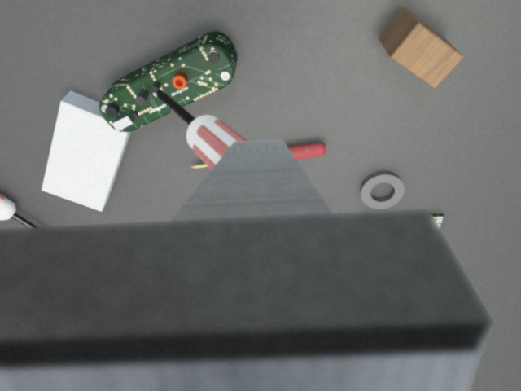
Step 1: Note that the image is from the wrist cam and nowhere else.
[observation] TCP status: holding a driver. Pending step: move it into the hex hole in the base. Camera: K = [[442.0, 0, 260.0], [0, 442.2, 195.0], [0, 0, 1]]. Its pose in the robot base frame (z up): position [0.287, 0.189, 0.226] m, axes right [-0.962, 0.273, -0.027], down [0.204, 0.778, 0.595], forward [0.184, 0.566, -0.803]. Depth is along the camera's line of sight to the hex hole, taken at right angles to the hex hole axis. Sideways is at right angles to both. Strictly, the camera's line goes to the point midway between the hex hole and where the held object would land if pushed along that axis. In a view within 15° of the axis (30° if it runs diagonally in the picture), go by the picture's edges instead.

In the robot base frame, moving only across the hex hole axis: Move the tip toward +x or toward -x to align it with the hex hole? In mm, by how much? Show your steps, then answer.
Move to the right ≈ 5.4 mm, along [-0.70, 0.72, 0.00]
Move further from the camera ≈ 2.6 mm, along [0.72, 0.70, 0.00]
x: 5.4 × -0.7 + 2.6 × 0.72 = -1.9 mm
Final answer: -x, 1.9 mm

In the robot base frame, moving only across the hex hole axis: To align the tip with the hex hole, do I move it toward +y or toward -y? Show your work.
Move to the right ≈ 5.4 mm, along [-0.70, 0.72, 0.00]
Move further from the camera ≈ 2.6 mm, along [0.72, 0.70, 0.00]
y: 5.4 × 0.72 + 2.6 × 0.7 = 5.7 mm
Final answer: +y

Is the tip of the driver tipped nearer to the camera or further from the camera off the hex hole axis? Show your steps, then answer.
Tip at [159, 93]
50 mm back along its center line: [205, 134]
If it were straight, that would be at [128, 155]
The difference has a component of 42.1 px nearer to the camera
At about 2.54 px/mm, that's 42.1 / 2.54 = 16.6 mm
Its back end leans asin(16.6 / 50) = 19° that way, so its tip points further from the camera
Final answer: Further

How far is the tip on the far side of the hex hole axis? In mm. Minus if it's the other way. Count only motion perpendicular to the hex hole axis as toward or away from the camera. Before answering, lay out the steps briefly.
Tip at [159, 93], hex hole at [179, 82]
Gap along the axis ≈ 23.9 mm
Pushed straight in, it lands at [170, 72]
Its miss has a component of 5.1 px nearer to the camera
Scale that way ≈ 1.97 px/mm
Offset = 5.1 / 1.97 = 2.6 mm
Final answer: -2.6

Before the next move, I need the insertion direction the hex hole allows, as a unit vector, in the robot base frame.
[0.00, 0.00, -1.00]

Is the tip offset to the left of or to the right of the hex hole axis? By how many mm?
Left, 5.4 mm

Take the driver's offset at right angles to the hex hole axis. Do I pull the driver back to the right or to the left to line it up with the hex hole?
right

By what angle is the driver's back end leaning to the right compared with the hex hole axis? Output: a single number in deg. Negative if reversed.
23

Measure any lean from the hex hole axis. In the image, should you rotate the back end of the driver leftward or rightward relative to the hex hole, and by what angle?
Leftward, 23°

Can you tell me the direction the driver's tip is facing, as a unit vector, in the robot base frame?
[0.51, -0.05, -0.86]

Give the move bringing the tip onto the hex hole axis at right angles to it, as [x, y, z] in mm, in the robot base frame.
[-1.9, 5.7, 0.0]
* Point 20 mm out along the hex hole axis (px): [171, 100]
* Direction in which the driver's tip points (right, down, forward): [-0.48, -0.44, 0.76]
